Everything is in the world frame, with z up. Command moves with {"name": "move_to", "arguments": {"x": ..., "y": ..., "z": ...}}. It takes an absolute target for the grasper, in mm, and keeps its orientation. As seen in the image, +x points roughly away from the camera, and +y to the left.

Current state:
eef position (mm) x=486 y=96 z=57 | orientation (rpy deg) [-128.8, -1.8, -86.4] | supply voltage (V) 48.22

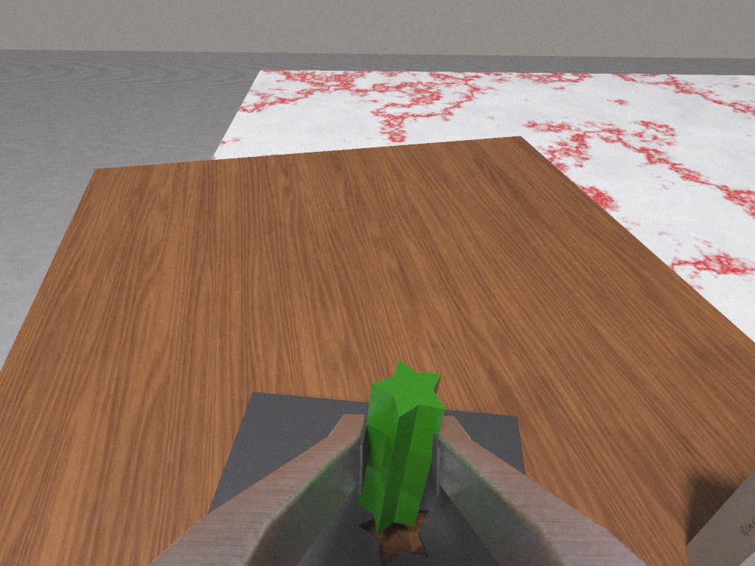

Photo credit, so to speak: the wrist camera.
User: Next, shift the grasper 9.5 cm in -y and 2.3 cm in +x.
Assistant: {"name": "move_to", "arguments": {"x": 509, "y": 1, "z": 57}}
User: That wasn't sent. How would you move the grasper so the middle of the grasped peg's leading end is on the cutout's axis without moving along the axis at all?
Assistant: {"name": "move_to", "arguments": {"x": 483, "y": 92, "z": 57}}
